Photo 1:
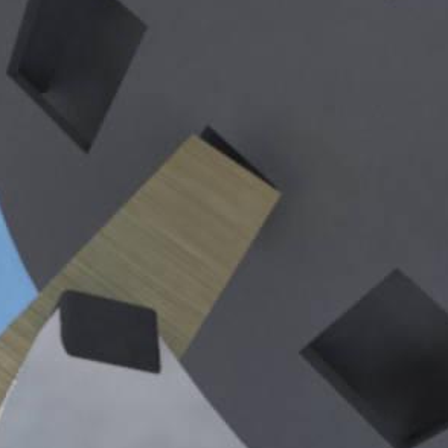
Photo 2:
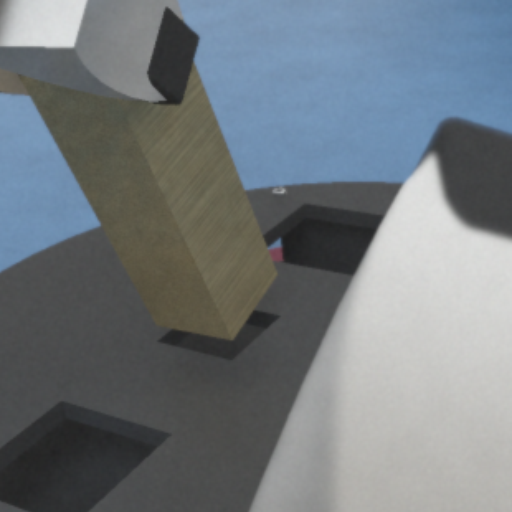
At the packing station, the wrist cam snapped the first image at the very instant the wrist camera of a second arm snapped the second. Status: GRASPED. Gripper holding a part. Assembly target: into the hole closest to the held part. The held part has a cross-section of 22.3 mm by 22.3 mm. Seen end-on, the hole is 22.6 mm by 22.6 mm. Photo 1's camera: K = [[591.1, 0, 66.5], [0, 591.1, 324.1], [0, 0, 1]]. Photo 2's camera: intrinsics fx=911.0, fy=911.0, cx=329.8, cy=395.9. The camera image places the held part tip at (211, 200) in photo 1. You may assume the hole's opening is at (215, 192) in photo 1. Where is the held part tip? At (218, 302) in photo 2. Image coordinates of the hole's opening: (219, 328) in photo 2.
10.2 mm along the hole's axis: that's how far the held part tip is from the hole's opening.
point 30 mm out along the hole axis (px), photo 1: (138, 225)
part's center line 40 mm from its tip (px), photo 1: (134, 299)
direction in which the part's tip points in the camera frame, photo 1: [0.50, -0.58, 0.64]
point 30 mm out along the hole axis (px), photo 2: (201, 217)
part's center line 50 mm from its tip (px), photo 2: (133, 122)
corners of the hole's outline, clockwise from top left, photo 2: (156, 341), (208, 300), (281, 315), (231, 360)
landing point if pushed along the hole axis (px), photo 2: (224, 338)
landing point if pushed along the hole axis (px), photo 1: (234, 190)
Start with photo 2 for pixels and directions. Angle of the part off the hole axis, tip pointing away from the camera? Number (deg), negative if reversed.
11.3
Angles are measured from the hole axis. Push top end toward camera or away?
away
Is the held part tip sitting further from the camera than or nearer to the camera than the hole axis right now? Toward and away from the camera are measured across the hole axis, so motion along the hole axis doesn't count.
nearer
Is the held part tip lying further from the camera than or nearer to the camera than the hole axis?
nearer
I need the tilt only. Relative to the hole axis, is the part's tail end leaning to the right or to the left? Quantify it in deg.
left, 12.5°
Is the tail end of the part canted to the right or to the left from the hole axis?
left
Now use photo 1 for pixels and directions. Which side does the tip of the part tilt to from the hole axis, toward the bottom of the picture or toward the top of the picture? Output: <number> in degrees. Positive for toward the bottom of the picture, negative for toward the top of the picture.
-15.8
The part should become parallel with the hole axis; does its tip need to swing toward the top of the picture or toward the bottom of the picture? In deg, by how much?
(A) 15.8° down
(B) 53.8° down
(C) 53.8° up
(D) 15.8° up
A
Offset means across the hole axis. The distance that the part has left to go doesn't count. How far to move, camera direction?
5.0 mm away from the camera.
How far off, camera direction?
5.0 mm too close to the camera.
